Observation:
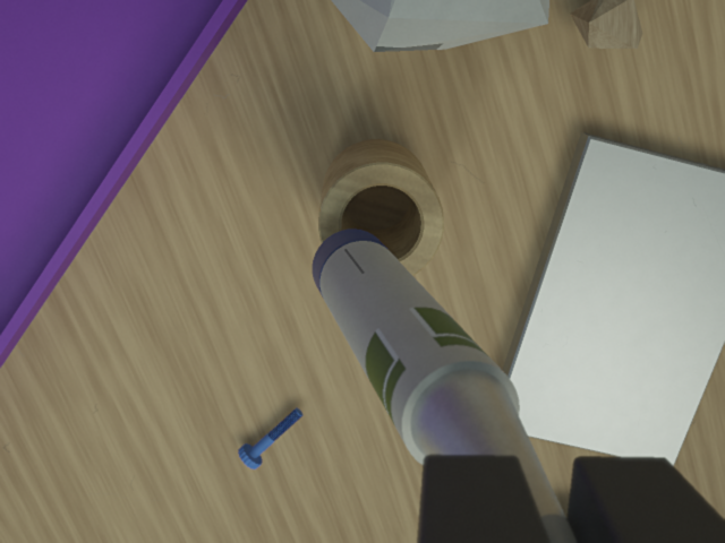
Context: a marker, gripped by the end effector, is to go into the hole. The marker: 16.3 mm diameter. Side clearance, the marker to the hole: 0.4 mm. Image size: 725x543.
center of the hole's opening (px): (381, 225)
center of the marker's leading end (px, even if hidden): (349, 265)
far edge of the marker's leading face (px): (352, 297)
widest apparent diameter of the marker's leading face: 68 px
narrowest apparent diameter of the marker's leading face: 63 px
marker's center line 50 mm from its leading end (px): (419, 360)
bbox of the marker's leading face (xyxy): [316, 232, 382, 297]
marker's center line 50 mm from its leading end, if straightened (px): (351, 363)
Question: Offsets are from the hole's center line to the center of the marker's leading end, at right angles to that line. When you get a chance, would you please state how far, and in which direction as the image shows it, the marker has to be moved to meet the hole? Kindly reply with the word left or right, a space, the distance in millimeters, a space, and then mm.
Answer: right 7.4 mm
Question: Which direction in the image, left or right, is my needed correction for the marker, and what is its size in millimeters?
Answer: Right, 7.4 mm
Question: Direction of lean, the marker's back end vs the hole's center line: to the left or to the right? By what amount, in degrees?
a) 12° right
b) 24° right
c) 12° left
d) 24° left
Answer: a
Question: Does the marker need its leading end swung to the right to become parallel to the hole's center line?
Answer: yes
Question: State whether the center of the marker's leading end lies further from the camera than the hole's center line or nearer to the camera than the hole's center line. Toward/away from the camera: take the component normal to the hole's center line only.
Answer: further
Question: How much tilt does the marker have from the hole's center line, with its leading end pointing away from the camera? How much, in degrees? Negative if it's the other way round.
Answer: -1
